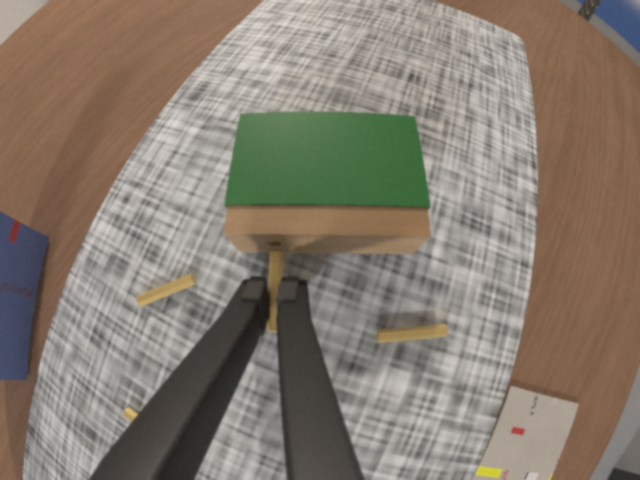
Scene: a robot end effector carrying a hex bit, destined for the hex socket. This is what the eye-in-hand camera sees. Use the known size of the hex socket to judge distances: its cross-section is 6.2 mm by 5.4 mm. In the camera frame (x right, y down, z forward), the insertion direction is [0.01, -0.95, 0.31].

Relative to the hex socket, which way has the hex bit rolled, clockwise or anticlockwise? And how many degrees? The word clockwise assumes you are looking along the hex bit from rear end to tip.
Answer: Can't tell exactly from this view: somewhere between 9° clockwise and 24° anticlockwise. A closer look or another angle would help.
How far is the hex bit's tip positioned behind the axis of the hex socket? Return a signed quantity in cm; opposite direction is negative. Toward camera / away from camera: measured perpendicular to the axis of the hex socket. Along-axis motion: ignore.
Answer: 0.4
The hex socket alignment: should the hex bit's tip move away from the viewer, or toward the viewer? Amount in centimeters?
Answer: Toward, 0.4 cm
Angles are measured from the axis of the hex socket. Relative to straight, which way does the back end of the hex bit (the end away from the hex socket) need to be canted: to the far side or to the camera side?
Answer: Camera side
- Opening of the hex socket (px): [274, 243]
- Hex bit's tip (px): [276, 251]
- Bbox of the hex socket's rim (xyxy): [267, 241, 282, 246]
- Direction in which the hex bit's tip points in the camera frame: [0.01, -0.97, 0.25]
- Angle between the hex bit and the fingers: 54°
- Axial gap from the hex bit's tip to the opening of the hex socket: 0.2 cm
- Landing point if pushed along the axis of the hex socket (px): [277, 247]
